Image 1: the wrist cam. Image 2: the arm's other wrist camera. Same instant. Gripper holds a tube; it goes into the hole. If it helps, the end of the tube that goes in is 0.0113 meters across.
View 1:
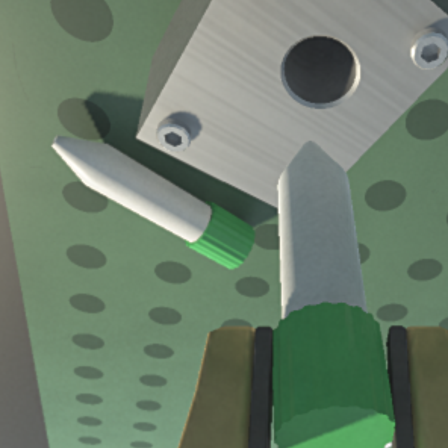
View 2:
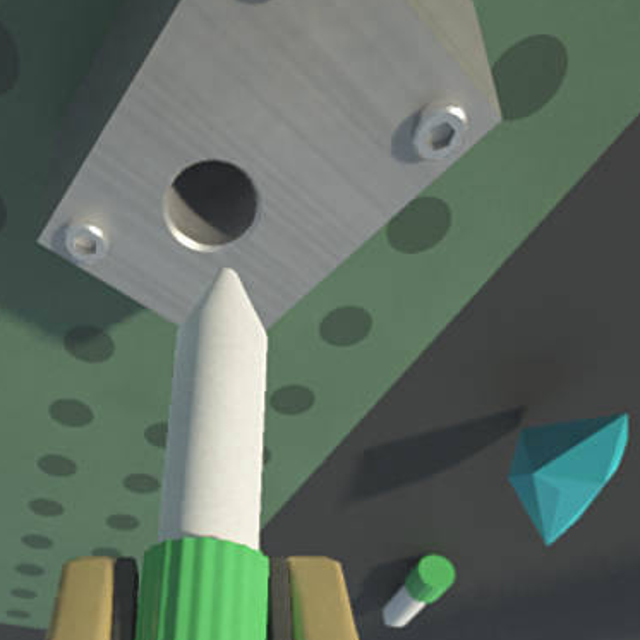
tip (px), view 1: [310, 148]
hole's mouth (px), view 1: [320, 73]
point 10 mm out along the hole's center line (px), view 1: [321, 110]
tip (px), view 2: [226, 276]
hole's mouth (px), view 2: [211, 208]
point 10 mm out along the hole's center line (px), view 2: [210, 258]
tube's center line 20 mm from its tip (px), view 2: [217, 408]
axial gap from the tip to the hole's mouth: 16.3 mm
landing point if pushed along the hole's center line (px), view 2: [227, 192]
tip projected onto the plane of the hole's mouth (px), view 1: [309, 87]

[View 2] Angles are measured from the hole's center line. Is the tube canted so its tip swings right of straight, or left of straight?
Right

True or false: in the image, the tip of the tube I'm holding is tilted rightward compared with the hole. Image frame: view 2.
True

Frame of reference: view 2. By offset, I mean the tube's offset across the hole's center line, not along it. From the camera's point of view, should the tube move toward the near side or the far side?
Toward the far side.

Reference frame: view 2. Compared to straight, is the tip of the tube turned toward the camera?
Yes
